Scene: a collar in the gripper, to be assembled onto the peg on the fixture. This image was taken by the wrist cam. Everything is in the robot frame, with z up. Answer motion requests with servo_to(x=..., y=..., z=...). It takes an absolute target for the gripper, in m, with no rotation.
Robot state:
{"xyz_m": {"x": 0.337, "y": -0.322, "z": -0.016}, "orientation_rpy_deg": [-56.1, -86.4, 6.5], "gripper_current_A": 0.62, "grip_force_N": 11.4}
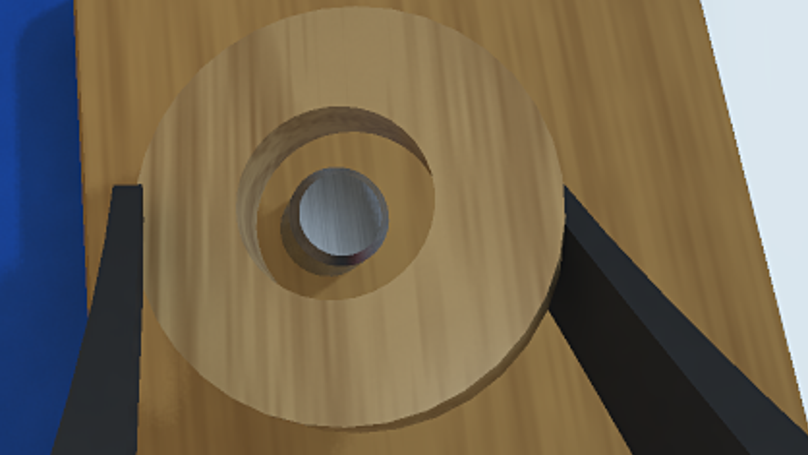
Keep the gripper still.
servo_to(x=0.337, y=-0.322, z=-0.016)
